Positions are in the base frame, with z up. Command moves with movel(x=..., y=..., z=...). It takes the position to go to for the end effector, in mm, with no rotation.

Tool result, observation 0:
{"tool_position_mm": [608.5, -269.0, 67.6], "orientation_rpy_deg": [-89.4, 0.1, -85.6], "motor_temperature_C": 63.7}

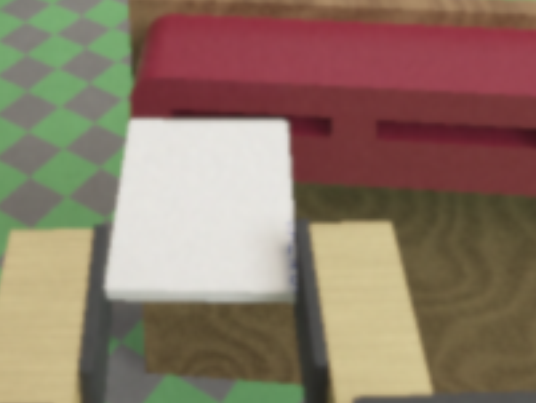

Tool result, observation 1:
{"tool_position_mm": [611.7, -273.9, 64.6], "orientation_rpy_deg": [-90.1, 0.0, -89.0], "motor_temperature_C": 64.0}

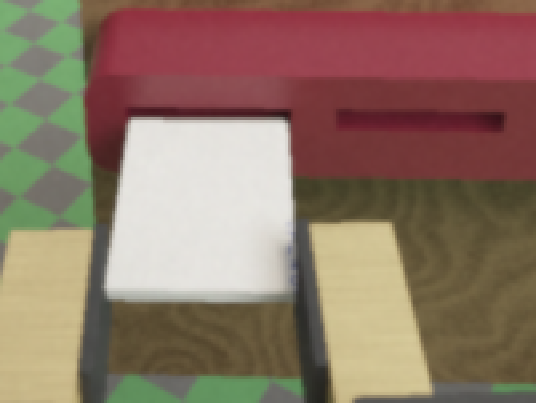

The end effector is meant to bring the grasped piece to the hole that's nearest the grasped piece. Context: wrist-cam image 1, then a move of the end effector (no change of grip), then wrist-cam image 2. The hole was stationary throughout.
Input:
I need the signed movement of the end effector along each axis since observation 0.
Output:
[3.2, -4.9, -3.0]
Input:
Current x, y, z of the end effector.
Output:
[611.7, -273.9, 64.6]
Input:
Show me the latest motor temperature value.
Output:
64.0 C
